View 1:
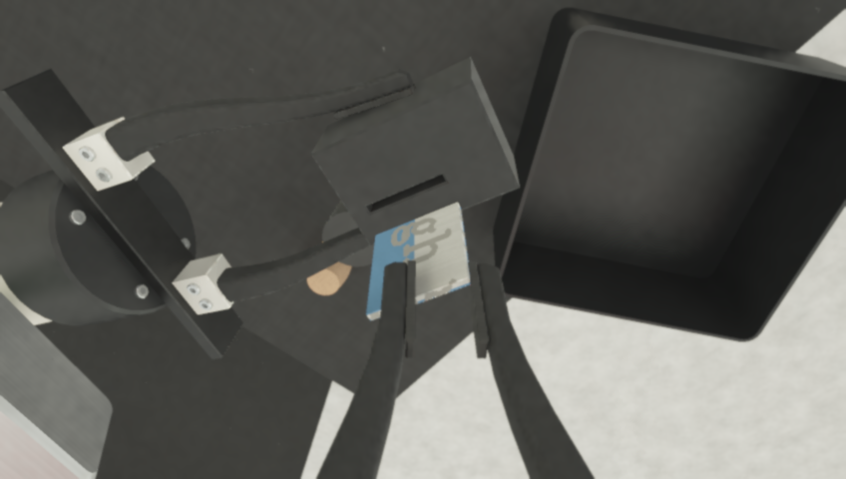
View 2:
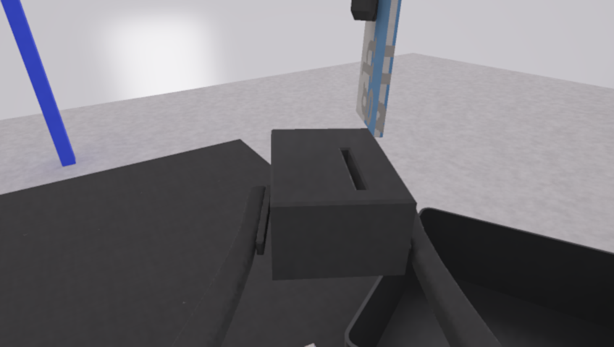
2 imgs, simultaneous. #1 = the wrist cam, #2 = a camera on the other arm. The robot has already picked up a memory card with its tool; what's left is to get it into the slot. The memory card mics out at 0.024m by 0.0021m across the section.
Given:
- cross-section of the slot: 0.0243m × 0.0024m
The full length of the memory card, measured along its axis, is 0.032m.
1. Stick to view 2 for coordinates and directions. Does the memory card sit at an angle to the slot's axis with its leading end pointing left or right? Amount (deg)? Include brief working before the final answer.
Leading end at [367, 123]
20 mm back along its center line: [377, 42]
If it were straight, that would be at [375, 42]
The difference has a component of 2.0 px right
At about 4.27 px/mm, that's 2.0 / 4.27 = 0.5 mm
Its tail end leans asin(0.5 / 20) = 1° that way, so its leading end points left
So: left, 1 degree
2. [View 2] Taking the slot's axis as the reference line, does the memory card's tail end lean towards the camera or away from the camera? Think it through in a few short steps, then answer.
If it were straight, the memory card would be seen about 71° from end-on
It's seen about 75° from end-on
Its tail end leans 75 - 71 = 4° away from the camera, so its leading end points towards the camera
So: away
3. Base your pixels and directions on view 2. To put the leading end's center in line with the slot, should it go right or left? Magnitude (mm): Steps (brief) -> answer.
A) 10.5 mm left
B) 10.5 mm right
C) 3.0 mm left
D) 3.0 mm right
Leading end at [367, 123], slot at [352, 166]
Gap along the axis ≈ 10.9 mm
Pushed straight in, it lands at [364, 161]
Its miss has a component of 11.2 px right
Scale that way ≈ 3.75 px/mm
Offset = 11.2 / 3.75 = 3.0 mm
So: C
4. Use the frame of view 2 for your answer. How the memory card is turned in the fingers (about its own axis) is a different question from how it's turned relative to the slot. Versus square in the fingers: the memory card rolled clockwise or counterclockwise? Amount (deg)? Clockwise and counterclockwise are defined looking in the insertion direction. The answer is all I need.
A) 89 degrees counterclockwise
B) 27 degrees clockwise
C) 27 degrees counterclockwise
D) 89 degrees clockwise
C
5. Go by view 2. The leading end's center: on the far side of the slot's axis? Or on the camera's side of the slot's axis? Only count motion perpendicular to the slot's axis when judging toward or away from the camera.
far side
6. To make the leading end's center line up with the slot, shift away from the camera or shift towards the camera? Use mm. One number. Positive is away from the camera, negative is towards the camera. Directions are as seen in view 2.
-3.7
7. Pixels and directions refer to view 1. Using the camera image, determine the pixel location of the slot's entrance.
[405, 194]
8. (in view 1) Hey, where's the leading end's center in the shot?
[417, 221]
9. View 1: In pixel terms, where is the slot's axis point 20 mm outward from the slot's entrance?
[397, 232]
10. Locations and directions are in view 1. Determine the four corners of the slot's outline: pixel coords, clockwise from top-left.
[365, 206], [442, 175], [446, 182], [369, 213]
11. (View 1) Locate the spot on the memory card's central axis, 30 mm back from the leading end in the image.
[417, 294]
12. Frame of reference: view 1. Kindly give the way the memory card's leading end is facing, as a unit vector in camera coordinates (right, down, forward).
[-0.01, -0.55, 0.83]
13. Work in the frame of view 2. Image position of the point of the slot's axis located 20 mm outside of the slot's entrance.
[358, 91]
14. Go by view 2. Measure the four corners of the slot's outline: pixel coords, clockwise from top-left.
[340, 148], [348, 148], [367, 188], [357, 188]
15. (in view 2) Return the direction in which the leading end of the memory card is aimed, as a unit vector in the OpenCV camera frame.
[-0.05, 0.92, 0.39]
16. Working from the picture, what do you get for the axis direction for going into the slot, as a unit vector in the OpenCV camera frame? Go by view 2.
[-0.02, 0.89, 0.45]
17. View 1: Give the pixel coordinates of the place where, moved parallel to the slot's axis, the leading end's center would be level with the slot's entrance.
[420, 201]
